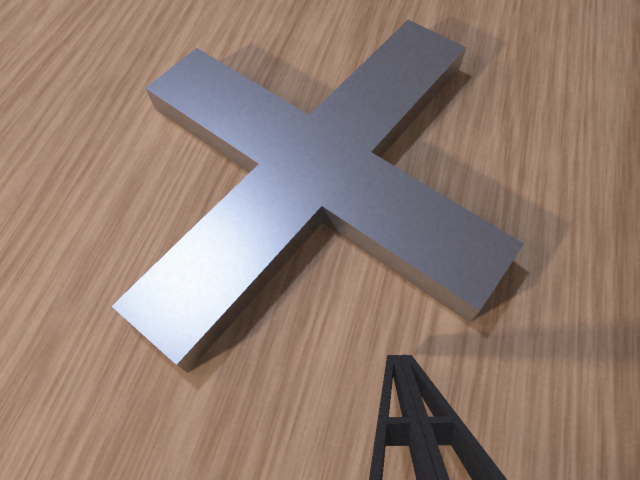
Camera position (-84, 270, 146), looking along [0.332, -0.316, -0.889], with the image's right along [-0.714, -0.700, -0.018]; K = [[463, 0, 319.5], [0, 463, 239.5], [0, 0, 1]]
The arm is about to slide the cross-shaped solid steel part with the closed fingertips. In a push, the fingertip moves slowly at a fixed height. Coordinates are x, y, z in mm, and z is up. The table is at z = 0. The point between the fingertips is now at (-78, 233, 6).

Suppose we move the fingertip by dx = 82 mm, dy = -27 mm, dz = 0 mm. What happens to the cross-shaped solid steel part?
It slides, and turns clockwise by about 15° (seen from above).
